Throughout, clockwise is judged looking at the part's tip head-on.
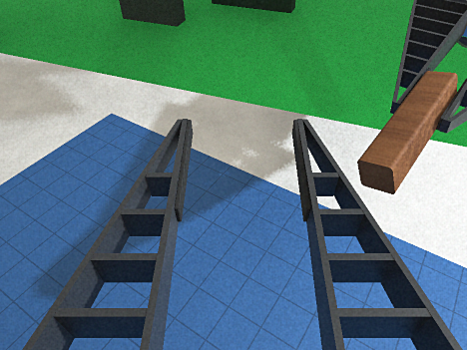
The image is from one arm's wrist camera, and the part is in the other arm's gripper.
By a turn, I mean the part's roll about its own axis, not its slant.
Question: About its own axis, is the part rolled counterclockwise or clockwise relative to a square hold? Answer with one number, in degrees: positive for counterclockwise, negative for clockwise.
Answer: +15

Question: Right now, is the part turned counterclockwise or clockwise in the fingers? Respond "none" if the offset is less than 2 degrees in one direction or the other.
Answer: counterclockwise
